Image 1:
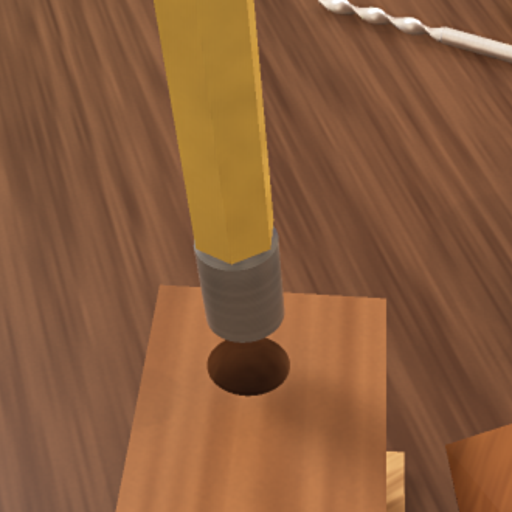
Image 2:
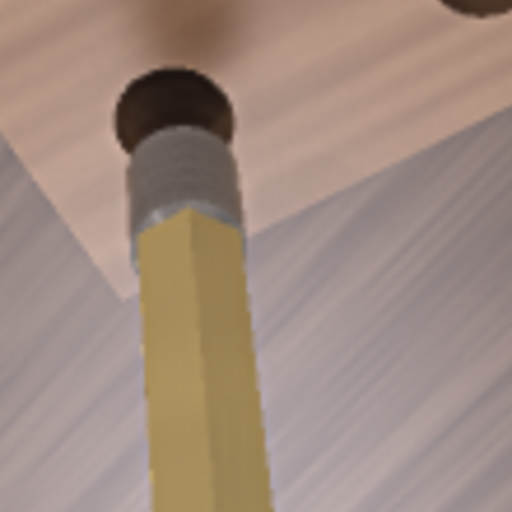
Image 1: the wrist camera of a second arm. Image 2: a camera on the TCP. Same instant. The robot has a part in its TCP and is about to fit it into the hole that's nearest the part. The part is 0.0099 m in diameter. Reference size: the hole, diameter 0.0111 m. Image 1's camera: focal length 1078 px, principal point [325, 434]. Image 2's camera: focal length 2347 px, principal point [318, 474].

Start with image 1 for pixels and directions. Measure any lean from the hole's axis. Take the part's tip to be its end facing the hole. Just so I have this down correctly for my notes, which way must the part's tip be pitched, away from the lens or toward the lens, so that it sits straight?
Toward
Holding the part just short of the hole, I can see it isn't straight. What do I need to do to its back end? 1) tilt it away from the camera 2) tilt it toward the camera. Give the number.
1
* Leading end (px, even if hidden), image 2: [181, 169]
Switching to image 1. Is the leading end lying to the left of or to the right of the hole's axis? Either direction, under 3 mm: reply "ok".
ok
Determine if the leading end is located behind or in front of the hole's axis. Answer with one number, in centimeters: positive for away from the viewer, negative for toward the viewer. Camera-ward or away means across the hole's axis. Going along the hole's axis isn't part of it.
-0.11
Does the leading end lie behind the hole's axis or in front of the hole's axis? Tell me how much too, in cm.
0.11 cm in front
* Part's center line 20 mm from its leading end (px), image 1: [230, 195]
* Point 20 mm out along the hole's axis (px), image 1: [247, 250]
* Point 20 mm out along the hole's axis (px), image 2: [166, 232]
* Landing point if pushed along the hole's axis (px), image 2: [185, 118]
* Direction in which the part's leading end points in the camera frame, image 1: [0.03, 0.60, 0.80]
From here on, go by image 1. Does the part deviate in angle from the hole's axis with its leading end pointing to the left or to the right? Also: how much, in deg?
5° right
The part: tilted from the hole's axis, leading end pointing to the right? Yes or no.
Yes
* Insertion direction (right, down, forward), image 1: [-0.05, 0.63, 0.77]
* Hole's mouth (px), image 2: [174, 122]
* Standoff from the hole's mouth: 0.97 cm
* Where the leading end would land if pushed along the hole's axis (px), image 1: [246, 370]
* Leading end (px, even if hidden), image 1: [246, 318]
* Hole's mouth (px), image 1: [248, 364]
